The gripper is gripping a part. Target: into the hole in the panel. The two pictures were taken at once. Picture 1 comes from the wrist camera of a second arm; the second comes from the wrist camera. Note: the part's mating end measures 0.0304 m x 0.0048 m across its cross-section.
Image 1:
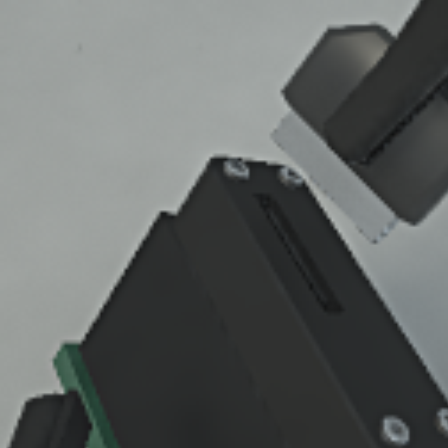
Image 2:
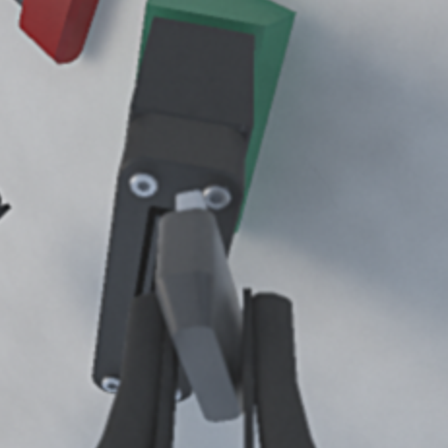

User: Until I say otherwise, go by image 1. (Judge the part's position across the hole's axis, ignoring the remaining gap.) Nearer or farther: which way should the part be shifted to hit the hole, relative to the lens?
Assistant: Nearer

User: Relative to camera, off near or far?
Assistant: Far

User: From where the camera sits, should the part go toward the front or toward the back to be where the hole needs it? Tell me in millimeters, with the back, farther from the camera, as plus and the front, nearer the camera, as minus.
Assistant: -15 mm

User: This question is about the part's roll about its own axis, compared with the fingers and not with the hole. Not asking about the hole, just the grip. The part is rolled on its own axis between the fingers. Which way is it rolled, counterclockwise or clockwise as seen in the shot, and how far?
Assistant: Counterclockwise, 10°

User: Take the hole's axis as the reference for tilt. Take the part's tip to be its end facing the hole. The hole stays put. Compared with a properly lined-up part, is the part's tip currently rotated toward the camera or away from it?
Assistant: The tip is rotated 2° toward the camera.

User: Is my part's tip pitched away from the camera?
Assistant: No.

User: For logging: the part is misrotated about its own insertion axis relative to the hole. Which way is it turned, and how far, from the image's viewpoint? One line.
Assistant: counterclockwise 23 degrees

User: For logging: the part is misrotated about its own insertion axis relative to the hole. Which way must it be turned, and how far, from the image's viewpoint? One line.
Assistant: clockwise 23 degrees

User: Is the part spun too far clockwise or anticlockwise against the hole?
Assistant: anticlockwise

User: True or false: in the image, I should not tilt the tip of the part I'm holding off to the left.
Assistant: True

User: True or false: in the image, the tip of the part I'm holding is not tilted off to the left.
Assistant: False
